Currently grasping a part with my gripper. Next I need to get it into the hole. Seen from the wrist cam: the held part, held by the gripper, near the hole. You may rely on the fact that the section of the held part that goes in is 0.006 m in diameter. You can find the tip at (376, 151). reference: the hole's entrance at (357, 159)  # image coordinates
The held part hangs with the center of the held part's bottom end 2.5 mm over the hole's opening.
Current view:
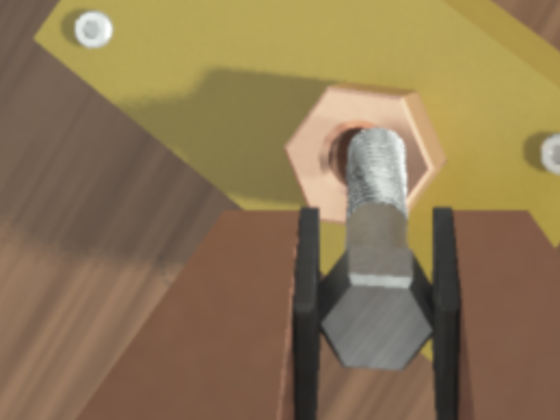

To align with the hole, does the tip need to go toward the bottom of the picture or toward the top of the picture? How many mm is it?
1.1 mm down

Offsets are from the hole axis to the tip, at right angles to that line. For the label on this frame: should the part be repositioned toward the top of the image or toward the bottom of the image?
Bottom

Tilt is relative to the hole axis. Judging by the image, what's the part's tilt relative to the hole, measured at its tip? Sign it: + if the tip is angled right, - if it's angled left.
-11°

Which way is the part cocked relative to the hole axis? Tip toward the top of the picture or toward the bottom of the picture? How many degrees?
23° up

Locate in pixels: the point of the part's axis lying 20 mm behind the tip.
(376, 258)

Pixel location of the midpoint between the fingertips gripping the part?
(376, 270)

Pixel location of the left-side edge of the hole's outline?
(326, 158)

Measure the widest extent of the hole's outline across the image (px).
63

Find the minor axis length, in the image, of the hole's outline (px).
60

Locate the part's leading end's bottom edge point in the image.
(376, 176)

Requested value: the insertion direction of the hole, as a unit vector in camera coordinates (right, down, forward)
[0.20, 0.05, 0.98]

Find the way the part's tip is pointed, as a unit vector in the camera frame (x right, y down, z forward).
[0.00, -0.34, 0.94]

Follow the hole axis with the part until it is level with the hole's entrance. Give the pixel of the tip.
(381, 148)

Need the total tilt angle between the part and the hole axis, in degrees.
25
